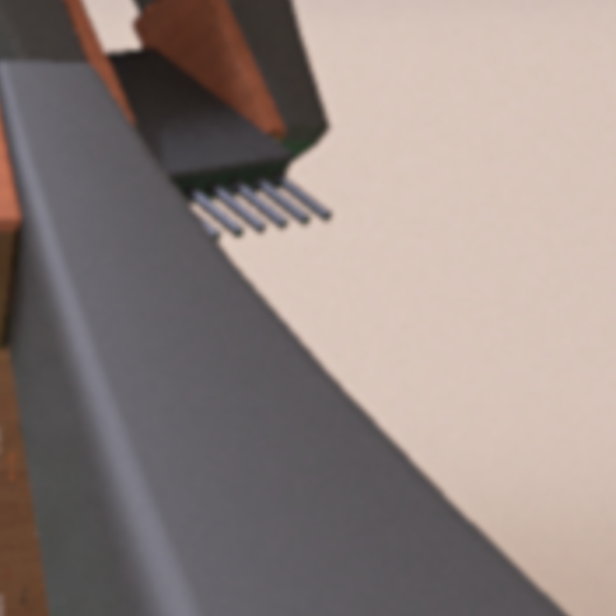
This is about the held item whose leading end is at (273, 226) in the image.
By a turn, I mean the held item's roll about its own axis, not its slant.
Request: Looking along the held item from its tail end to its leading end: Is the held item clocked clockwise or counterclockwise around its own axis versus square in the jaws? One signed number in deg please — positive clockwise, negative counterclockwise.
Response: 9
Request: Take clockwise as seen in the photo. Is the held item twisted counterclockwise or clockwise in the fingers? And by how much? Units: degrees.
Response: 9° counterclockwise
